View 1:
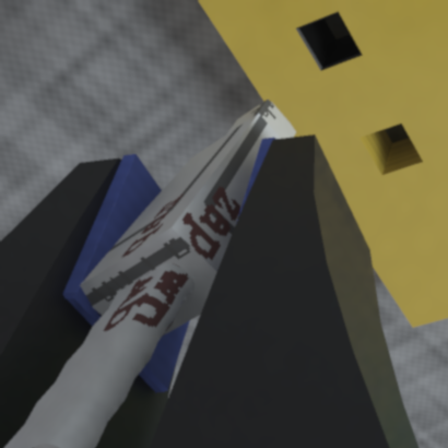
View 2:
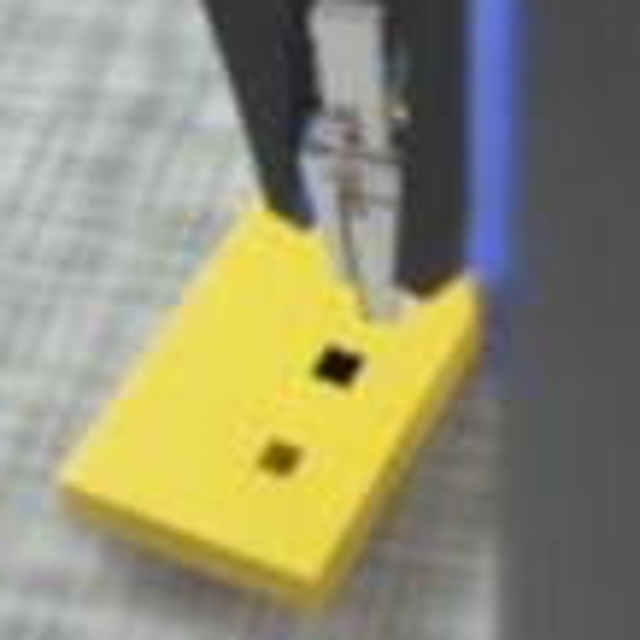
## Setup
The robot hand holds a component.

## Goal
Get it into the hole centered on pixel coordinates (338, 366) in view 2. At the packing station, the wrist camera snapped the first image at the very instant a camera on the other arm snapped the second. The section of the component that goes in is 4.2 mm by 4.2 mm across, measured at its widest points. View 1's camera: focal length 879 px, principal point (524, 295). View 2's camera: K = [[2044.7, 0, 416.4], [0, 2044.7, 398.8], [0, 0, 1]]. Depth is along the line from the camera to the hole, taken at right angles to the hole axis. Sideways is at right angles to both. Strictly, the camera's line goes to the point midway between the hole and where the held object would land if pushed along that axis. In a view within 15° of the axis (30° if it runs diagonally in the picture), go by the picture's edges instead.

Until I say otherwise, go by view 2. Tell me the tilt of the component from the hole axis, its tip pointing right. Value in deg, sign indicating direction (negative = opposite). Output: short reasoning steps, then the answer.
Tip at (386, 316)
30 mm back along its center line: (363, 136)
If it were straight, that would be at (373, 124)
The difference has a component of 11.5 px left
At about 10.03 px/mm, that's 11.5 / 10.03 = 1.1 mm
Its back end leans asin(1.1 / 30) = 2° that way, so its tip points right
Answer: 2
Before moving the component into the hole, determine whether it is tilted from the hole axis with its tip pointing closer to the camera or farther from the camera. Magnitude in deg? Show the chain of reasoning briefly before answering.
Tip at (386, 316)
30 mm back along its center line: (363, 136)
If it were straight, that would be at (373, 124)
The difference has a component of 11.2 px closer to the camera
At about 7.14 px/mm, that's 11.2 / 7.14 = 1.6 mm
Its back end leans asin(1.6 / 30) = 3° that way, so its tip points farther from the camera
Answer: 3 degrees farther
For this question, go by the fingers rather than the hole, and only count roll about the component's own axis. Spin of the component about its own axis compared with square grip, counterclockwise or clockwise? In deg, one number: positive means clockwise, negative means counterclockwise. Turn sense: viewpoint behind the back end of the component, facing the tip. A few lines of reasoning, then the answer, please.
Across its tip, its midline runs from (375, 314) to (397, 318)
Square in the fingers, that would run from (377, 311) to (395, 322)
So it's rolled about 24° counterclockwise
Answer: -24
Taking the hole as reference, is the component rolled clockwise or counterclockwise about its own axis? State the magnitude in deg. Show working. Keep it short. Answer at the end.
Across its tip, its midline runs from (375, 314) to (397, 318)
Matched to the hole, that would run from (375, 312) to (397, 320)
So it's rolled about 11° counterclockwise
Answer: 11 degrees counterclockwise
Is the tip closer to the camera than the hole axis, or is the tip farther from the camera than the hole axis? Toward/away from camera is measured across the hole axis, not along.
closer
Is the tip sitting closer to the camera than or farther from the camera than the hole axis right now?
closer
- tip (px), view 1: (271, 118)
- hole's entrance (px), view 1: (329, 41)
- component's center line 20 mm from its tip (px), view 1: (200, 224)
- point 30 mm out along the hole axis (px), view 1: (247, 202)
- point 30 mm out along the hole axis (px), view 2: (320, 186)
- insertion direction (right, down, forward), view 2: [0.03, 0.61, 0.79]
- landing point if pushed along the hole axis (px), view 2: (389, 369)
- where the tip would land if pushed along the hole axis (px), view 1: (295, 75)
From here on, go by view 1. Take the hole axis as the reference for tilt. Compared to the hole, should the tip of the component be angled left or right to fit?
Left.
